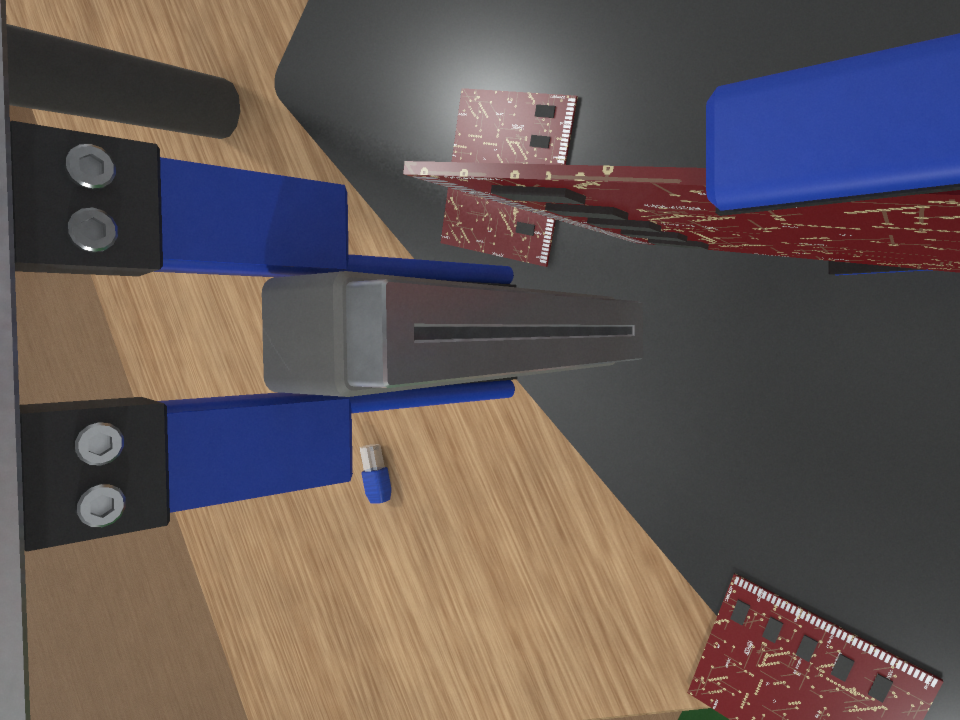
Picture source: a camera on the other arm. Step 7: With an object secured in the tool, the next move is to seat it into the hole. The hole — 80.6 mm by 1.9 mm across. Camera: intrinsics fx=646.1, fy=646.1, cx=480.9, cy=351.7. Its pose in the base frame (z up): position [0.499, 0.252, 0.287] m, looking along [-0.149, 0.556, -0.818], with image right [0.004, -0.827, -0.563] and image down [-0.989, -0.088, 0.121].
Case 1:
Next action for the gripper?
Swing the object's tail end 10° toward the top of the picture, pivoting on its leading end. Shift the object 21.2 mm toward the bottom of the picture and 5.1 mm away from the viewer. Then push it straight in.
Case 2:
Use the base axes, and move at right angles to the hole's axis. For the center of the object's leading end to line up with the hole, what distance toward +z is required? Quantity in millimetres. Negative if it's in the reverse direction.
-5.3
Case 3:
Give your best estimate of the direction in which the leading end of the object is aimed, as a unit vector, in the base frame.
[0.09, 1.00, -0.01]
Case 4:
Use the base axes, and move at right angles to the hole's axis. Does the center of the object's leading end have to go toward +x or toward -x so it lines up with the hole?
-x
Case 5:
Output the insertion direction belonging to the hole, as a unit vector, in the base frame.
[-0.08, 1.00, 0.00]
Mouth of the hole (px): (554, 331)
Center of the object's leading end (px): (553, 214)
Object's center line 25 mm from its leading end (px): (695, 224)
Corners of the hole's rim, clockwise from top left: (422, 326), (631, 326), (631, 334), (422, 340)
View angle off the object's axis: 61°
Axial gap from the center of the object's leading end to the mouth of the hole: 3.8 mm
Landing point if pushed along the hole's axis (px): (534, 216)
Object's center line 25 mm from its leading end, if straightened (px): (697, 195)
